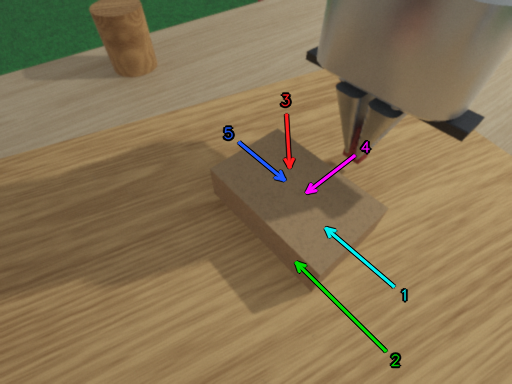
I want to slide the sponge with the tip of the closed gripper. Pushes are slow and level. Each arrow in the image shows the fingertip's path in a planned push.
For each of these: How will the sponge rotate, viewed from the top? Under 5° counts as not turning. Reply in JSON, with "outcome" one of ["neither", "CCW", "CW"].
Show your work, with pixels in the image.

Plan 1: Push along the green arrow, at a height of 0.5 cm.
Center of mass: (292, 199)
Path: (385, 350) to (296, 263)
Looking along the push, its line passes 2.6 cm left of the center of mass.
Pushing on the left turns it clockwise.
Answer: {"outcome": "CW"}
